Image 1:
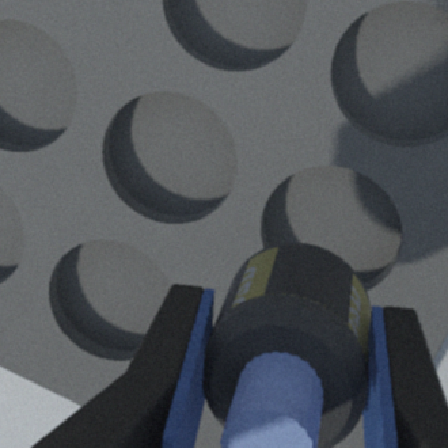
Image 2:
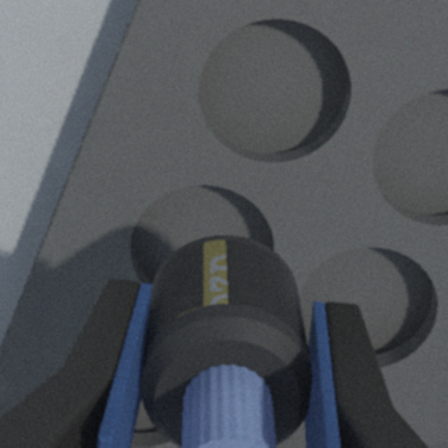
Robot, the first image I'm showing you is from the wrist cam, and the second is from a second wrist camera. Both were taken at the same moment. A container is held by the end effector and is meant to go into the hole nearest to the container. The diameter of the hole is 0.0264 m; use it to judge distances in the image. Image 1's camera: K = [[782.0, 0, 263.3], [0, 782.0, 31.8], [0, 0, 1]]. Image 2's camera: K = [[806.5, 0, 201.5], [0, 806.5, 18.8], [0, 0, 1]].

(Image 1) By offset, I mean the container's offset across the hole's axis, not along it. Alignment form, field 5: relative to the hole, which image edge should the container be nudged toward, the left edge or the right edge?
Right edge
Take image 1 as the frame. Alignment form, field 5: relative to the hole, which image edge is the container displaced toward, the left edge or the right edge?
Left edge
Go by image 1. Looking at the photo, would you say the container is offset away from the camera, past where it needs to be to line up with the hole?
Yes
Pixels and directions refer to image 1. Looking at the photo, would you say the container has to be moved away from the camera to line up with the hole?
No
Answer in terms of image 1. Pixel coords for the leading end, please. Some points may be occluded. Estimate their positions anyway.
(299,303)
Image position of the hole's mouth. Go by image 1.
(330,233)
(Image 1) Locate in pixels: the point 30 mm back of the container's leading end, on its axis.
(273,423)
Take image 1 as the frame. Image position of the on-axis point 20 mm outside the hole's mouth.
(320,288)
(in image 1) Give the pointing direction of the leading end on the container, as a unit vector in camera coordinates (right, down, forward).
[0.16, -0.17, 0.97]
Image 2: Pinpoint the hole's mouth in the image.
(202,250)
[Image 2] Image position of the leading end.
(224,291)
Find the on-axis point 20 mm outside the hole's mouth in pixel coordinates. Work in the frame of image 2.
(202,319)
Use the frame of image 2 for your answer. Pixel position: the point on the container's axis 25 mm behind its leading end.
(227,410)
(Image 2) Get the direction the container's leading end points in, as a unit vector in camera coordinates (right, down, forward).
[0.01, -0.29, 0.96]
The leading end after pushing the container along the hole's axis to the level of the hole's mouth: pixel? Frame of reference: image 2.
(221,231)
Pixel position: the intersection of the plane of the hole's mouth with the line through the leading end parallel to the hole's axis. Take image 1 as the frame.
(311,251)
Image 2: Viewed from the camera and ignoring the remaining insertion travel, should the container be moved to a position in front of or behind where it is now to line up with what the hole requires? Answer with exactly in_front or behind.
behind
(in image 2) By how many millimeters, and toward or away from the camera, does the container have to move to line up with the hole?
3.8 mm away from the camera.
